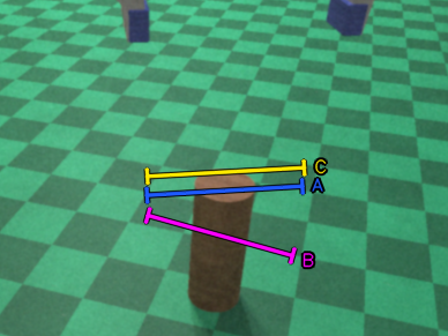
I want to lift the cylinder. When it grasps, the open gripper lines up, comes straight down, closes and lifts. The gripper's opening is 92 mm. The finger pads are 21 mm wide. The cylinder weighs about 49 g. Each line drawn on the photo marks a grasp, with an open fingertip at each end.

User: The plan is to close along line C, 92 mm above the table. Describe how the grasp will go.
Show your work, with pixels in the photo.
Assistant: Open fingertips: (147, 176) and (304, 167)
Way in: clear.
Between the pads: nothing. They close 5 mm short of it.
Answer: The fingers miss it, and close on air.
